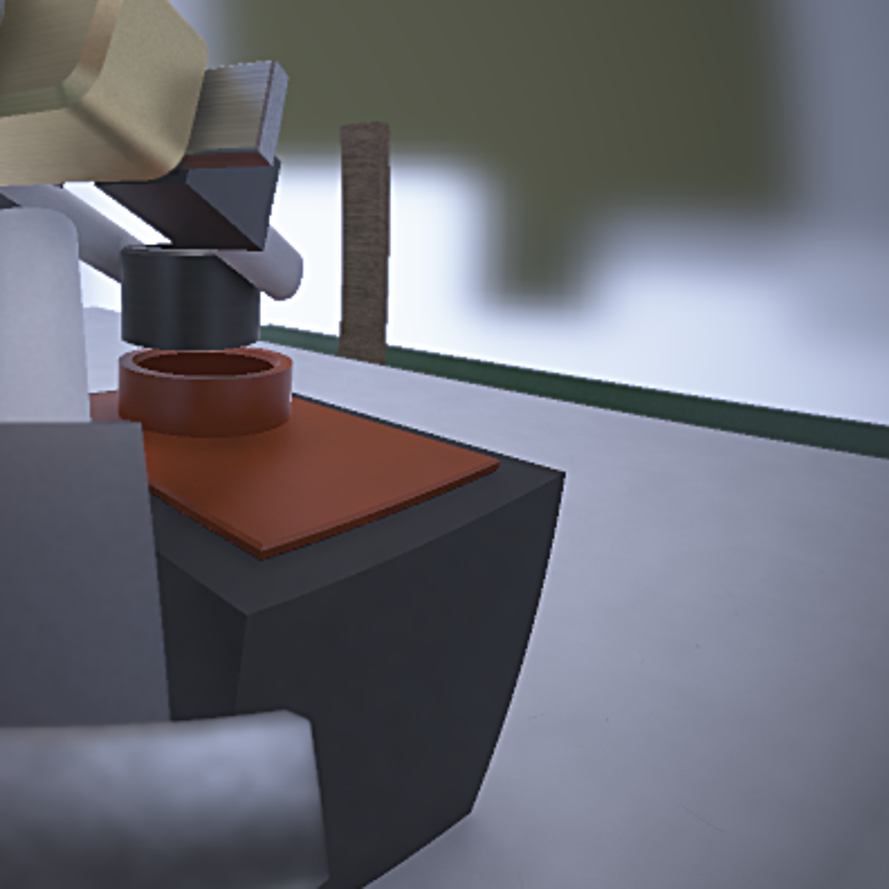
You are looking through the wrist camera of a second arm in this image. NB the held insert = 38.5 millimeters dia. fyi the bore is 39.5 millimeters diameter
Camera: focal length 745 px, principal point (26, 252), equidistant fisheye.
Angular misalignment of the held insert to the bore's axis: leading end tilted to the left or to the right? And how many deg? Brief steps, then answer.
Leading end at (190, 337)
20 mm back along its center line: (190, 264)
If it were straight, that would be at (191, 264)
The difference has a component of 0.4 px to the left
At about 3.65 px/mm, that's 0.4 / 3.65 = 0.1 mm
Its top leans asin(0.1 / 20) = 0° that way
=> 0 degrees

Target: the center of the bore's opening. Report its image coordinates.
(205, 359)

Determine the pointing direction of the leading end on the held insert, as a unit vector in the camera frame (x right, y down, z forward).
[0.02, 1.00, 0.07]

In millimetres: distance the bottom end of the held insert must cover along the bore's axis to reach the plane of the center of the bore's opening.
7.9 mm

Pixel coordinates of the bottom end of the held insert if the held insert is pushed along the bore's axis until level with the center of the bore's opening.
(189, 365)

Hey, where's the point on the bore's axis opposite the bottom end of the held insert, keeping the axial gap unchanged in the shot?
(206, 332)

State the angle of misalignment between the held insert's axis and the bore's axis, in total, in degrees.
1
